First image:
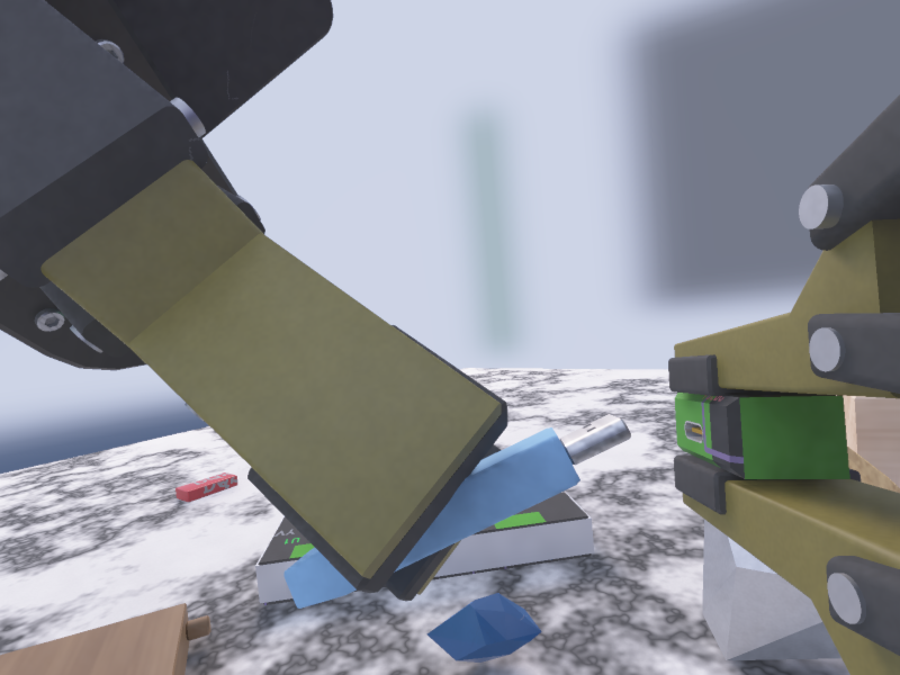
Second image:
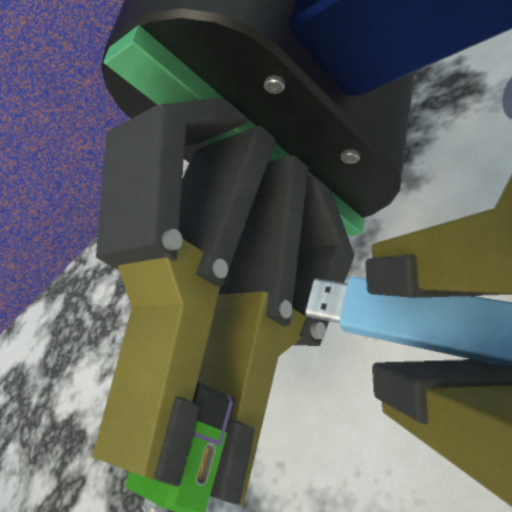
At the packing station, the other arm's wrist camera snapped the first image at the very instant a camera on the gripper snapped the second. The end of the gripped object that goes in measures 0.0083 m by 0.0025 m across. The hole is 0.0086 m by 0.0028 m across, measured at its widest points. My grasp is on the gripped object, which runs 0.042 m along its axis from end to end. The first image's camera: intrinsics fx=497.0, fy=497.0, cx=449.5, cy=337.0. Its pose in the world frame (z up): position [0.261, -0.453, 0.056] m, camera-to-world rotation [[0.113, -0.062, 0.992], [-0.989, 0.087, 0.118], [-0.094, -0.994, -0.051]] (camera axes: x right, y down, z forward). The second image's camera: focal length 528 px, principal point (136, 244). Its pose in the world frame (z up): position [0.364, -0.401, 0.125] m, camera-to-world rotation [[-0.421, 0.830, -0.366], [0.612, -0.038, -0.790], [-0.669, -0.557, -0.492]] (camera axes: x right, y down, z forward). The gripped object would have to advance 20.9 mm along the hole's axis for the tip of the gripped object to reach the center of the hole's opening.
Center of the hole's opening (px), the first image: (693, 431)
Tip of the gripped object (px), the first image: (621, 424)
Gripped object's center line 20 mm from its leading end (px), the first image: (464, 500)
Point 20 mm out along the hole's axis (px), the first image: (582, 432)
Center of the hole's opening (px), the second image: (205, 464)
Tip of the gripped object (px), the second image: (310, 296)
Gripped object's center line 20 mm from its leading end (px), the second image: (419, 317)
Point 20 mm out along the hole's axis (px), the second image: (277, 492)
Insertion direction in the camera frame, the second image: [-0.58, 0.07, 0.82]
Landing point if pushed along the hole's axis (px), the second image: (235, 295)
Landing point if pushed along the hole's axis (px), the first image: (819, 422)
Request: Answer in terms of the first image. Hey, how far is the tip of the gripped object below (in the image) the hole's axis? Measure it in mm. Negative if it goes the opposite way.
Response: -1
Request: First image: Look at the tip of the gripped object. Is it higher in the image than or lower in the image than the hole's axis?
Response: Higher
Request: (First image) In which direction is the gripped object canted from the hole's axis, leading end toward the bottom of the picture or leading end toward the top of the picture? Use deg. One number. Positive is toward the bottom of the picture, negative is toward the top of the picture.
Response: -25
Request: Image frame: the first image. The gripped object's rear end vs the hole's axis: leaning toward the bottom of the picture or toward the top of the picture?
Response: Down
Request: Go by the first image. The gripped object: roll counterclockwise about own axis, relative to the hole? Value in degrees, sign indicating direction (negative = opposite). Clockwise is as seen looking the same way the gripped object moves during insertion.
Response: +1
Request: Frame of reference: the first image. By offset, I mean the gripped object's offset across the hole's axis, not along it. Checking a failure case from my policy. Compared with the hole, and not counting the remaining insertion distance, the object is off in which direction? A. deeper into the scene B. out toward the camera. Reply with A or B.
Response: B
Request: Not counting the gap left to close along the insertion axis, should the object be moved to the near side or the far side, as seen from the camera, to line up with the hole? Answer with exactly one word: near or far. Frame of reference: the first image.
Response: far
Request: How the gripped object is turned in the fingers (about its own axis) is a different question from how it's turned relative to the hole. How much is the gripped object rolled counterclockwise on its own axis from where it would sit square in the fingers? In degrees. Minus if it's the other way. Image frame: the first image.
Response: -22
